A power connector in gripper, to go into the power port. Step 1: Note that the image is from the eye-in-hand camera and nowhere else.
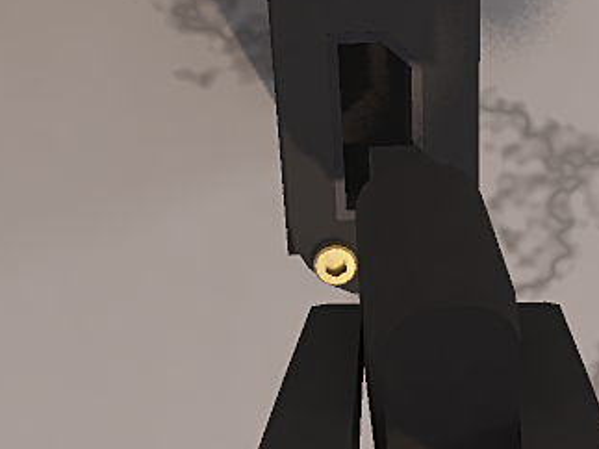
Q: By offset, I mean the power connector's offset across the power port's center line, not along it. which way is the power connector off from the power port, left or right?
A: right

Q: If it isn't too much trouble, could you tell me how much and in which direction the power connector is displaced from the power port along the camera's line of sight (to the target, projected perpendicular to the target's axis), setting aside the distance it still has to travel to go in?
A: 5 mm away from the camera

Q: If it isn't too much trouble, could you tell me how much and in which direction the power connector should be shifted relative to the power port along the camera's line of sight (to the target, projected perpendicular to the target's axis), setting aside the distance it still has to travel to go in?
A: 5 mm toward the camera

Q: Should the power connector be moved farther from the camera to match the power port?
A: No
